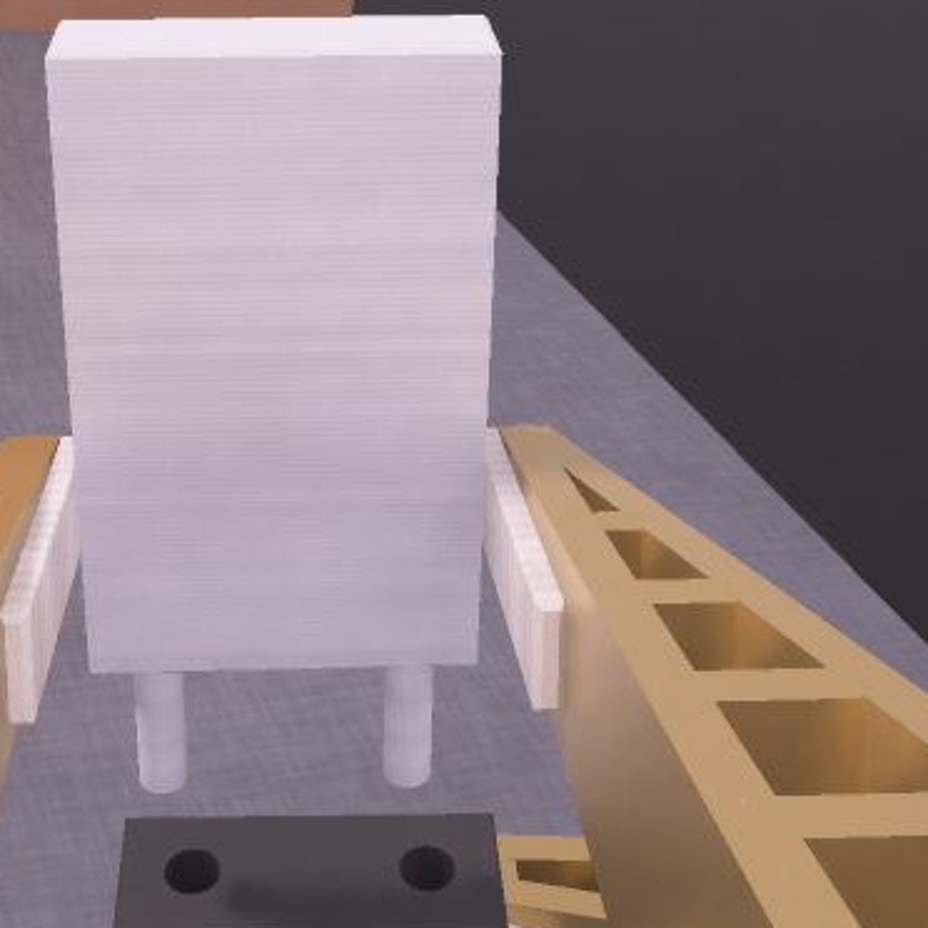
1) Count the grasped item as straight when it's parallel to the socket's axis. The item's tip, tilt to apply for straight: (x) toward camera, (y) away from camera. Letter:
y
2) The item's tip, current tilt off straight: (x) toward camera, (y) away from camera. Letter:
x
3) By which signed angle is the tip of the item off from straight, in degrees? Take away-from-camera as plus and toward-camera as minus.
-3.9°
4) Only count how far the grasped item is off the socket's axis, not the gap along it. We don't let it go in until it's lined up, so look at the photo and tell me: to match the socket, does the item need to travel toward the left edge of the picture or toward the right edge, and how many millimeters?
Toward the right edge, 2.2 mm
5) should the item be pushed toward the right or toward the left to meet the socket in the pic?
toward the right
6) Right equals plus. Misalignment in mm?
-2.2 mm
